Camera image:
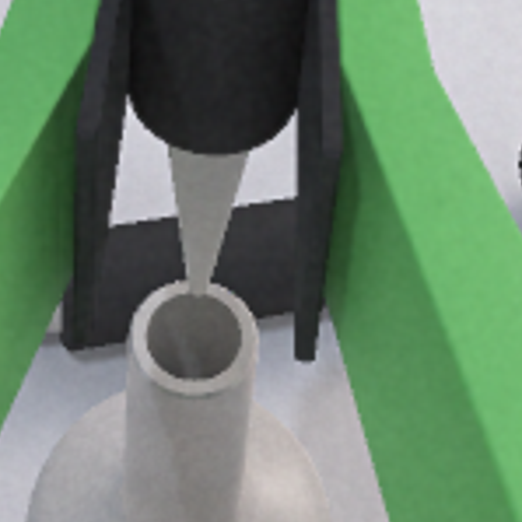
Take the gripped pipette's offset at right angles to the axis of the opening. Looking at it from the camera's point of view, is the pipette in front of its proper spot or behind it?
front
